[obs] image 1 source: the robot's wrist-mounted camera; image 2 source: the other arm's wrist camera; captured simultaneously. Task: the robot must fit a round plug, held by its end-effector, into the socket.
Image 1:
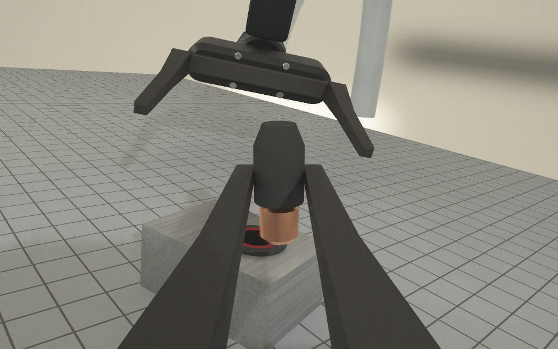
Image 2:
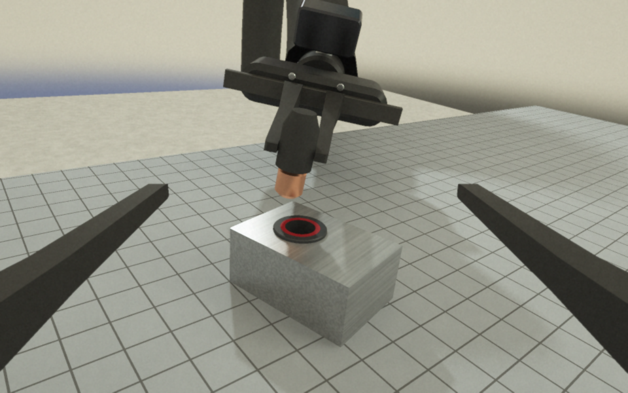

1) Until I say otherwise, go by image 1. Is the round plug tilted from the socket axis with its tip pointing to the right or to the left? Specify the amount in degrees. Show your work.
Tip at (279,239)
30 mm back along its center line: (279,153)
If it were straight, that would be at (290,154)
The difference has a component of 11.2 px to the left
At about 3.12 px/mm, that's 11.2 / 3.12 = 3.6 mm
Its top leans asin(3.6 / 30) = 7° that way, so its tip points to the right
Final answer: Right, 7°
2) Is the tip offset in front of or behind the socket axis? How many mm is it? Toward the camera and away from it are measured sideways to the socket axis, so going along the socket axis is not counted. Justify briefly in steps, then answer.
Image 1: tip at (279,239), socket at (256,237)
Image 2: tip at (287,194), socket at (300,227)
Let g be the gap along the axis, d the offset away from image 1's camera, and s the offset to the right in image 1
s ≈ 8.2 mm
In image 1 it looks 0.4 mm out along the axis: 0.9 g + 0.43 d - 0.01 s = 0.4
In image 2 it looks 14.6 mm out along the axis: 0.89 g - 0.46 d + 0.03 s = 14.6
Solving: g = 8.0 mm, d = -15.7 mm
Final answer: In front, 15.7 mm
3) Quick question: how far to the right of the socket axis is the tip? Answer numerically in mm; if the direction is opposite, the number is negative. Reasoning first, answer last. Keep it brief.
Tip at (279,239), socket at (256,237)
Gap along the axis ≈ 8.0 mm
Pushed straight in, it lands at (276,260)
Its miss has a component of 22.6 px to the right
Scale that way ≈ 2.75 px/mm
Offset = 22.6 / 2.75 = 8.2 mm
Final answer: 8.2
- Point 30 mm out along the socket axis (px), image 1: (264,162)
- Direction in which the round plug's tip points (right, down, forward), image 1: [0.00, 0.96, 0.29]
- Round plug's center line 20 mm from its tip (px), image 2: (295,154)
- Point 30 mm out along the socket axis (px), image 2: (305,162)
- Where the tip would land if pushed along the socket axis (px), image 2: (286,209)
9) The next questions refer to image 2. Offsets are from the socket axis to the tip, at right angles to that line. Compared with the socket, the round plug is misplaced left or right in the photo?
Left
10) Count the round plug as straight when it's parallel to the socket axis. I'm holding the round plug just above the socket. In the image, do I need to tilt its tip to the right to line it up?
Yes
